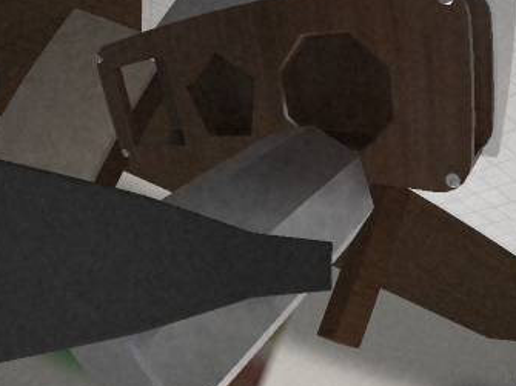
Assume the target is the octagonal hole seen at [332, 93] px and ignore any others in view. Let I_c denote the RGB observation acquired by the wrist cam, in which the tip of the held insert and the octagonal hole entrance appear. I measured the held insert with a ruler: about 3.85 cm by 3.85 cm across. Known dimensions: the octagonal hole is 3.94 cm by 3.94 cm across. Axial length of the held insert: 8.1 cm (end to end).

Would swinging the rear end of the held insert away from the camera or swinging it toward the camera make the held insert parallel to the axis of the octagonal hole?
away

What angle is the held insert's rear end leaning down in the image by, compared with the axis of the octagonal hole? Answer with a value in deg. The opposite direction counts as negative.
1

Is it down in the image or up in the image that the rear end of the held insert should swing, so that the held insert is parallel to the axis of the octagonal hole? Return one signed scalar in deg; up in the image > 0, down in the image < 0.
1

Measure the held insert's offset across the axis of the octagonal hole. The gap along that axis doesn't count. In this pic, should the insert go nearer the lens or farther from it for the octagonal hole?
Nearer

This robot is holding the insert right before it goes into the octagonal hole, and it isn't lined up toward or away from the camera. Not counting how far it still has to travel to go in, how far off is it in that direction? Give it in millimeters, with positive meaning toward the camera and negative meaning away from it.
-11.3 mm
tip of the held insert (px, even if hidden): (312, 187)
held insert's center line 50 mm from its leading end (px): (205, 278)
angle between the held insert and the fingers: 33 degrees
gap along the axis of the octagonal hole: 20.2 mm
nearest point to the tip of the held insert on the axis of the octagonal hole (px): (298, 108)
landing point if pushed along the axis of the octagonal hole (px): (343, 164)
